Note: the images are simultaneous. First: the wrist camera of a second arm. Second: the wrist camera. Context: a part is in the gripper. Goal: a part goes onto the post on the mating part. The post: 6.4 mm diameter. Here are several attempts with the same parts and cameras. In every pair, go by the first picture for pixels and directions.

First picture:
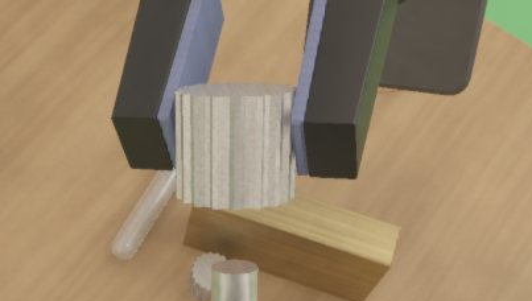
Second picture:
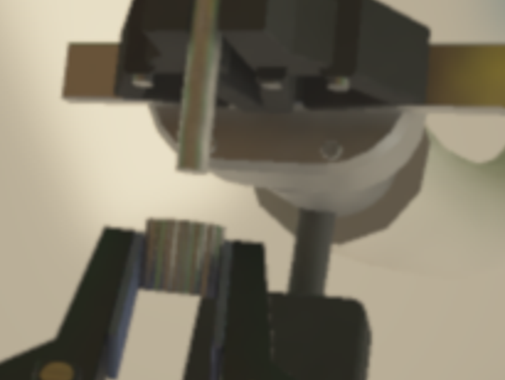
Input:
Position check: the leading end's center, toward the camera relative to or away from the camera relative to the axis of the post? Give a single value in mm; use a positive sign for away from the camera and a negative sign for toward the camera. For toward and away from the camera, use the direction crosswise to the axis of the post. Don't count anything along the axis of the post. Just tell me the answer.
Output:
-0.1

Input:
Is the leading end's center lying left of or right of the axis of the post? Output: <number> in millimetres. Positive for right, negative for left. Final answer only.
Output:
0.0

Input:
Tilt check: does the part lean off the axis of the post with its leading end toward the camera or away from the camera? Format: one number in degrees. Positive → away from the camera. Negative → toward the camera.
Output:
0

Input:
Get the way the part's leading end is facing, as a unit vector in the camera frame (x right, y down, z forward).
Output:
[0.02, 0.93, 0.37]

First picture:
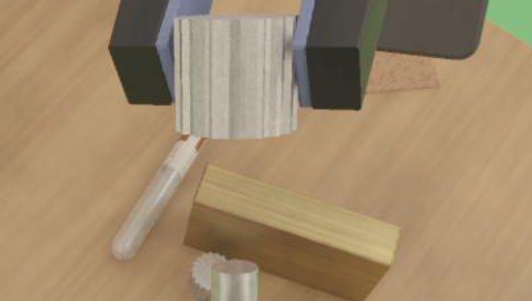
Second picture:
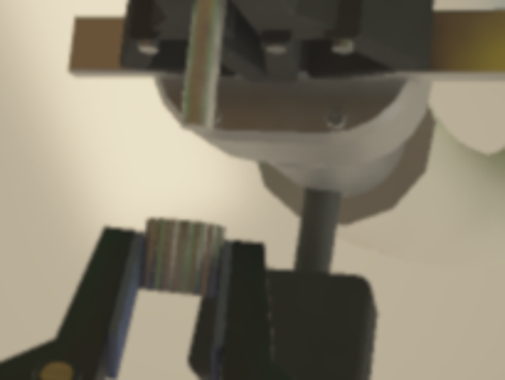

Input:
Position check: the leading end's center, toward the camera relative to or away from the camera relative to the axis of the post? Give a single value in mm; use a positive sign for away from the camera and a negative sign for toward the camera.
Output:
0.0

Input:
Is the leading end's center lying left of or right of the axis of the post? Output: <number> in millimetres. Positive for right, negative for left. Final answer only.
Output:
0.0

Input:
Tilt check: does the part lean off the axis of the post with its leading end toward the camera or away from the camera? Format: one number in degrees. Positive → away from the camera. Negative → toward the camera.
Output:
0

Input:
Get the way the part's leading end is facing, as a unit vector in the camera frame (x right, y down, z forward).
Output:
[0.02, 0.93, 0.37]

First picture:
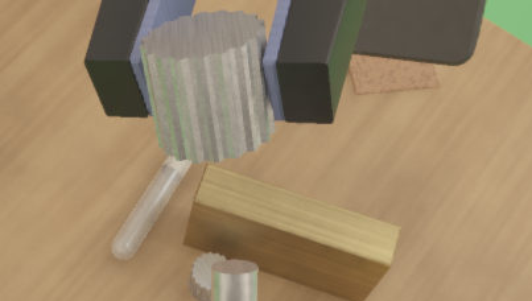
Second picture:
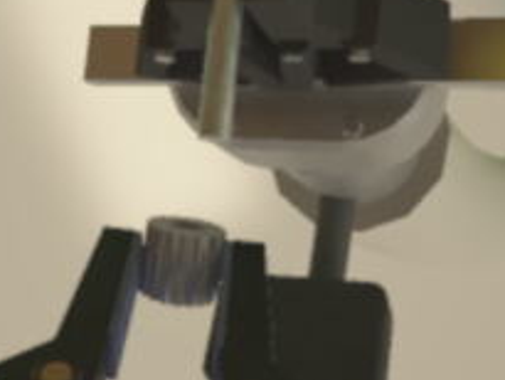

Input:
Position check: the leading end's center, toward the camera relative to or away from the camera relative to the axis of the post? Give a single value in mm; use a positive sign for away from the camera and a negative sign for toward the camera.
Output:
2.9

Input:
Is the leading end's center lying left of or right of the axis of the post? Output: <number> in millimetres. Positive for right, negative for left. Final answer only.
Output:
-2.5

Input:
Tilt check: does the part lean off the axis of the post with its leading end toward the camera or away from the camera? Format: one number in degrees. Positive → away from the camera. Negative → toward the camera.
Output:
17

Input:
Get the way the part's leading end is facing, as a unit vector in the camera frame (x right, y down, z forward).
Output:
[0.17, 0.78, 0.61]

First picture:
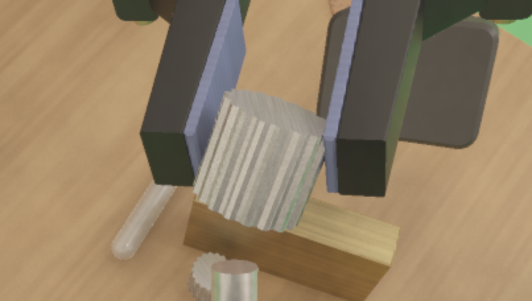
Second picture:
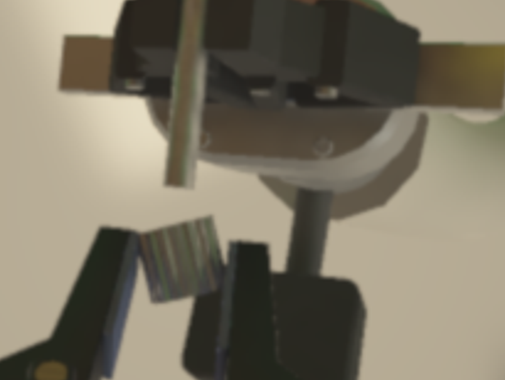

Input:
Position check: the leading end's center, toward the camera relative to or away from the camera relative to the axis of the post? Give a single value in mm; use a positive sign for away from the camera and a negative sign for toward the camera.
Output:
5.5

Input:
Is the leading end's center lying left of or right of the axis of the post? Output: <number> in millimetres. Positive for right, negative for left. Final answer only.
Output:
1.4

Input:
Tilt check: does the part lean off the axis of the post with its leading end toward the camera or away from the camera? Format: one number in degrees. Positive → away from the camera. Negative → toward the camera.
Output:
7

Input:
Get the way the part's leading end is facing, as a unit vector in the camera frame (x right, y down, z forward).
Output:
[-0.29, 0.83, 0.48]

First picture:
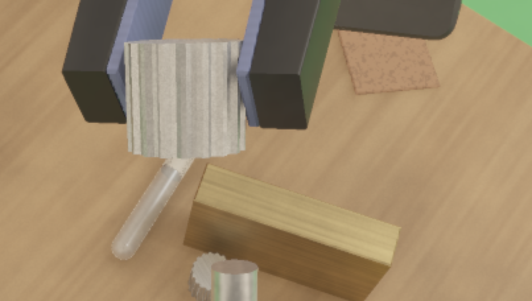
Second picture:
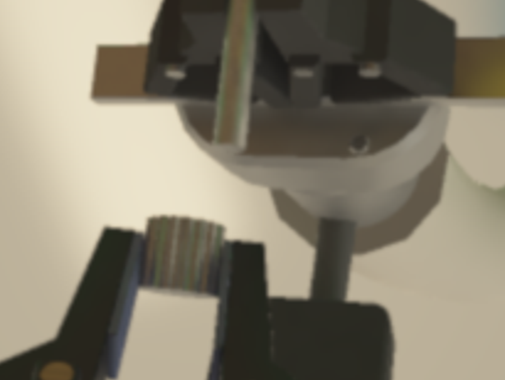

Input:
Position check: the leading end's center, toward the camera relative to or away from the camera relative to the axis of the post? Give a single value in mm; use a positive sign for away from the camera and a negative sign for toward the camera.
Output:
2.2

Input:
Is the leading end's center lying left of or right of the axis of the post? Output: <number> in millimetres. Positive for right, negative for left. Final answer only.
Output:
-6.4

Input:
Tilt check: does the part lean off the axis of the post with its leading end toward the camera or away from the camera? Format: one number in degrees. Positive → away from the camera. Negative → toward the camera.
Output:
-2

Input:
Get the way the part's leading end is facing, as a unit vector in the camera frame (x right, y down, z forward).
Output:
[0.02, 0.94, 0.34]

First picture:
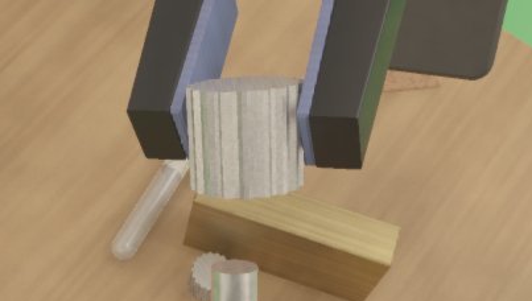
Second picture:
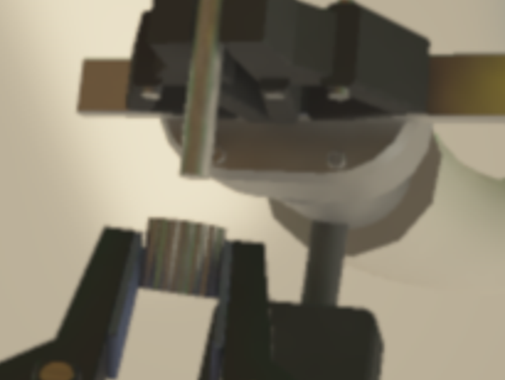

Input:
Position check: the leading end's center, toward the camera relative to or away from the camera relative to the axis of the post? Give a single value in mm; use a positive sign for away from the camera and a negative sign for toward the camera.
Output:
5.9

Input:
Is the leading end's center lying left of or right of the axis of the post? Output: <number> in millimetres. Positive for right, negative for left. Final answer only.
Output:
1.6

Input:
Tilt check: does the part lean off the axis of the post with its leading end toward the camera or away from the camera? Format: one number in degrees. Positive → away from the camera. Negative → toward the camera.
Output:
1

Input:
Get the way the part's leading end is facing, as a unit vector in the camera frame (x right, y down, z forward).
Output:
[0.06, 0.92, 0.38]
